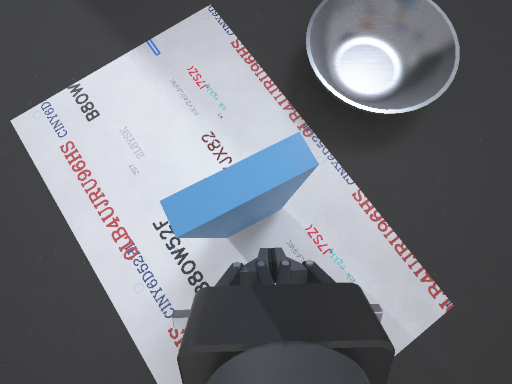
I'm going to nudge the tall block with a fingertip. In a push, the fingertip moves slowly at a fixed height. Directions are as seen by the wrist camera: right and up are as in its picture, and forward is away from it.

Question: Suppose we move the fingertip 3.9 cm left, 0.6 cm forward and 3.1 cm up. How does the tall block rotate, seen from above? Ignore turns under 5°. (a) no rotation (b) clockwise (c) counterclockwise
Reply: b

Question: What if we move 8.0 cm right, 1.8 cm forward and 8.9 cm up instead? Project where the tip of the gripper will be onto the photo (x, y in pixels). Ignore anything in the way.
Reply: (369, 140)

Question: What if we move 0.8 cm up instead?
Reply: (270, 247)

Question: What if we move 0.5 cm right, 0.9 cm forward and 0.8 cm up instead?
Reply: (276, 245)

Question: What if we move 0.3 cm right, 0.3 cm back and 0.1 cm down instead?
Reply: (275, 261)
